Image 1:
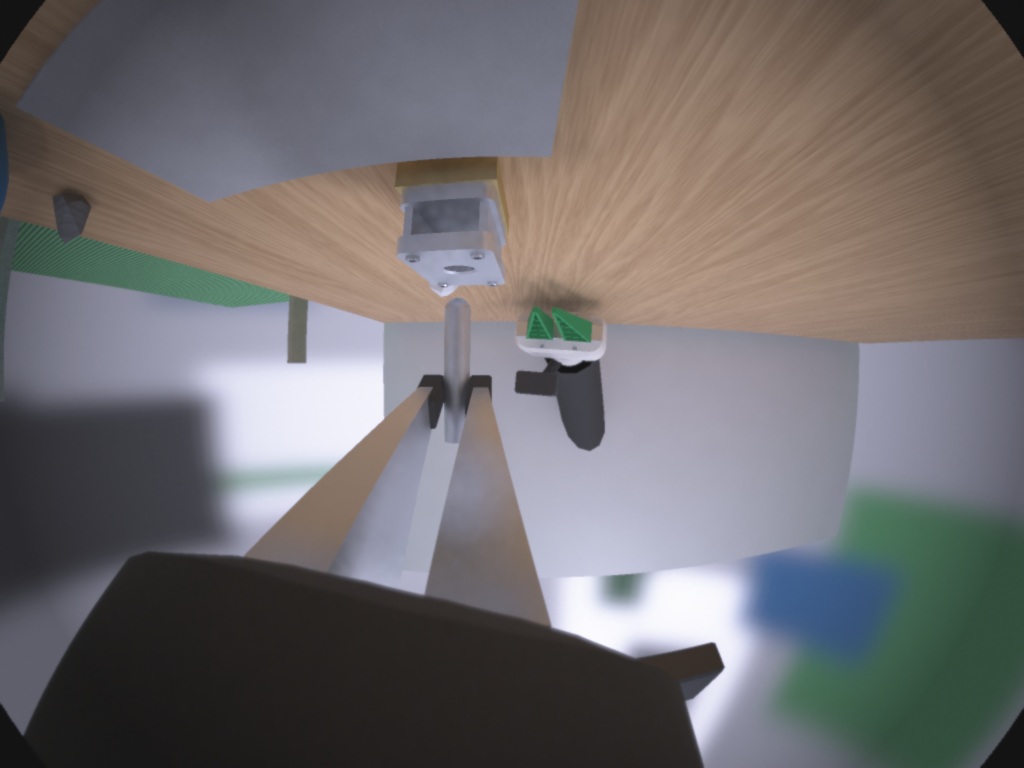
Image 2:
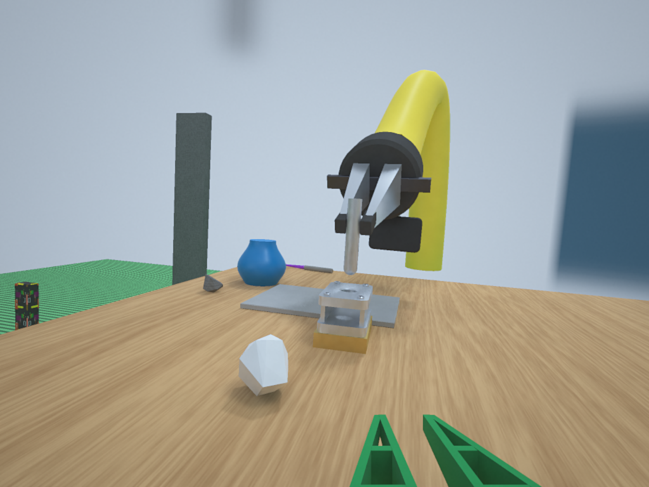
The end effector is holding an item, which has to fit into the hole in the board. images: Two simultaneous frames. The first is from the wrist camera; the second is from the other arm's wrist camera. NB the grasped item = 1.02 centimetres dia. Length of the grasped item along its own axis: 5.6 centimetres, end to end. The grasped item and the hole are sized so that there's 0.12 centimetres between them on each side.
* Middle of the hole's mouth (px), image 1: [459, 270]
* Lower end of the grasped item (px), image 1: [457, 298]
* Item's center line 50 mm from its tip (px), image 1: [457, 426]
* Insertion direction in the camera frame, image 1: [0.01, -1.00, -0.05]
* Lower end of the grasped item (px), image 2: [349, 275]
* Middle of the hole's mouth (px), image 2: [349, 290]
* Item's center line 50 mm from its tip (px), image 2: [354, 206]
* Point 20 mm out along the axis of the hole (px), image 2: [350, 263]
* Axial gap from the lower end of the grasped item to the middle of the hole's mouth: 11.3 mm
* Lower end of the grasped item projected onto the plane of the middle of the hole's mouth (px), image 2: [348, 290]
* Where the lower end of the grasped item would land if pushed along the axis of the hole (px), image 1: [458, 270]
